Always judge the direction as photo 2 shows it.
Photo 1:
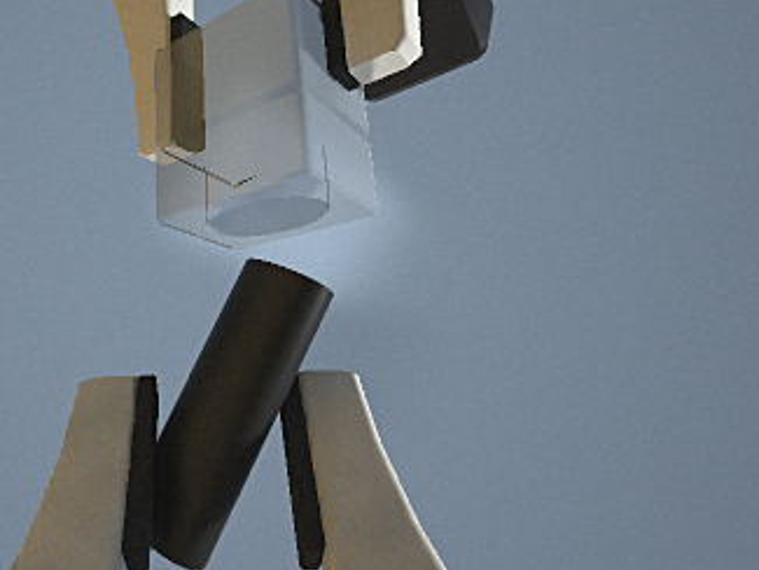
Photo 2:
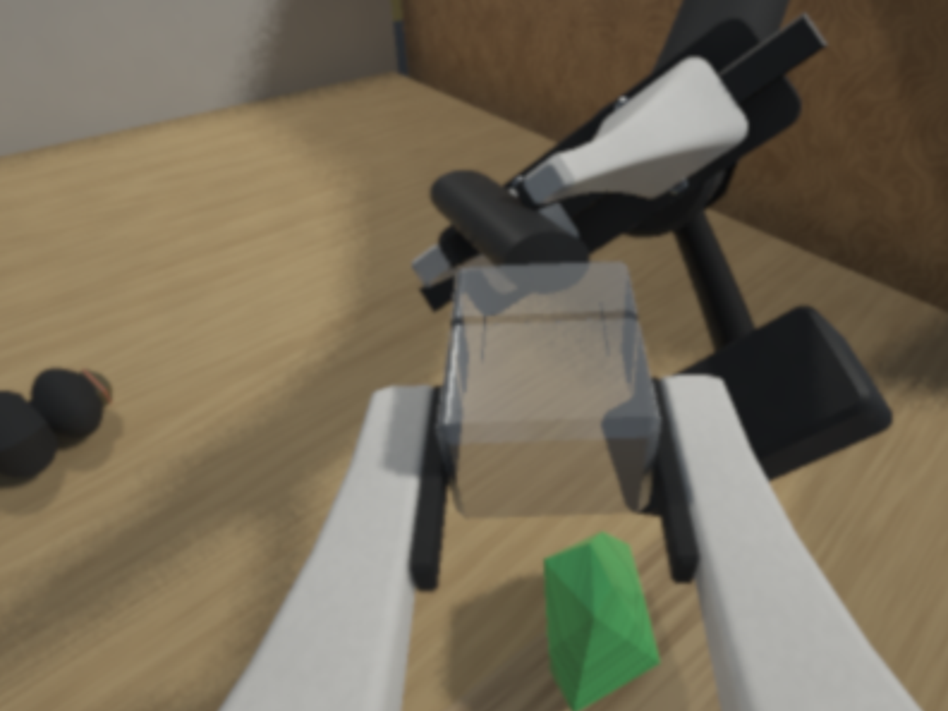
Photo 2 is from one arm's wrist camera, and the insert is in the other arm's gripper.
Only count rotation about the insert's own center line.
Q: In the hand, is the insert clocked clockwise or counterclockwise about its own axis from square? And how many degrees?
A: 27° counterclockwise
